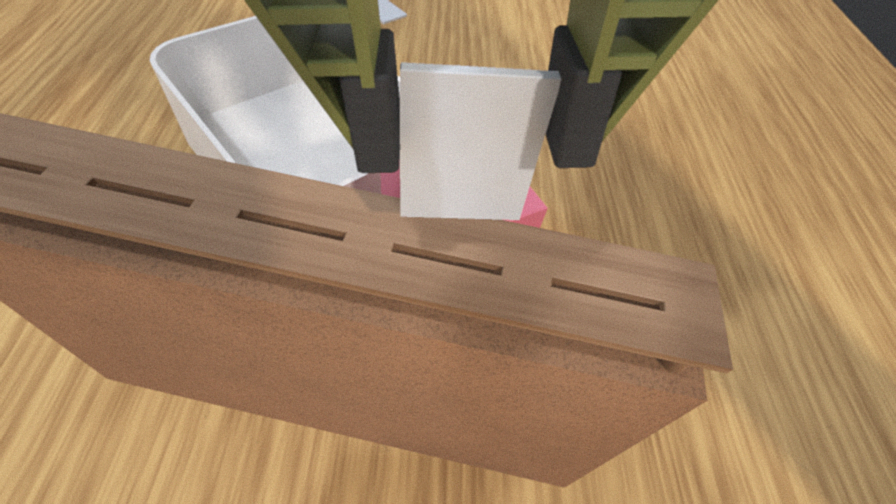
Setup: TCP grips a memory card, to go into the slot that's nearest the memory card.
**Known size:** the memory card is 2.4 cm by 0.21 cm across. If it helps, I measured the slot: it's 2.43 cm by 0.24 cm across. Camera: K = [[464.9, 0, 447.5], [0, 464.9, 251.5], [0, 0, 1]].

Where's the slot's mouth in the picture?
(447, 258)

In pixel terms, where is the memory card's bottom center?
(460, 215)

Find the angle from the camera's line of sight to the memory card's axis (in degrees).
42.4°

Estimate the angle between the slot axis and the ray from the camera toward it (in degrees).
35.6°

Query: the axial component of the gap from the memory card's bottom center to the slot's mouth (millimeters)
11 mm

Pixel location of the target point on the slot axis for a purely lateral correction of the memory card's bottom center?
(452, 226)

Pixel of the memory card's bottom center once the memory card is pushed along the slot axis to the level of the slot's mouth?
(454, 247)

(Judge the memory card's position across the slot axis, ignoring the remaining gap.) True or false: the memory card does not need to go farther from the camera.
True

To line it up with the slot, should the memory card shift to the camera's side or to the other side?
the camera's side

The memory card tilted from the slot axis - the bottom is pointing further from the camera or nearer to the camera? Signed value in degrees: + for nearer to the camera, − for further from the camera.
1.4

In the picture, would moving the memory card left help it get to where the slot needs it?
Yes

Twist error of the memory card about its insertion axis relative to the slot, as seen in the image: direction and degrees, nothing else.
counterclockwise 13.0°

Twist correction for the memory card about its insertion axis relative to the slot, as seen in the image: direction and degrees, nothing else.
clockwise 13.0°
